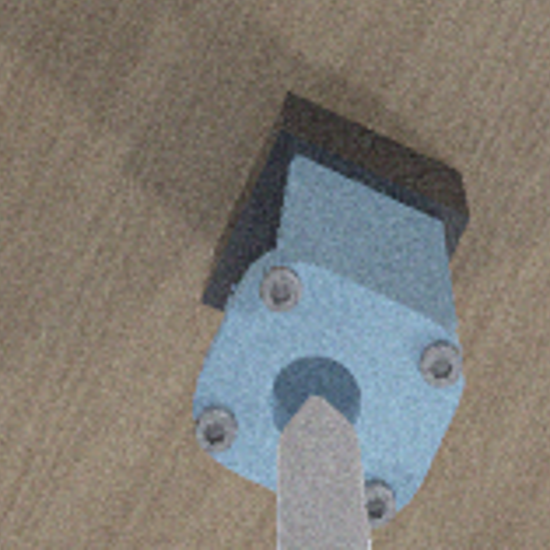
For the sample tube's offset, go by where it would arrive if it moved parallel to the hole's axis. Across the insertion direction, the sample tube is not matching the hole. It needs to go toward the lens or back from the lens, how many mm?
Back from the lens, 6.1 mm.
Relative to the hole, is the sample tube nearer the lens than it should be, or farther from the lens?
Nearer
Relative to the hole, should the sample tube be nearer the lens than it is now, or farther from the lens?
Farther
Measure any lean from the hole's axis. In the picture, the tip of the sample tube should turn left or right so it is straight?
right
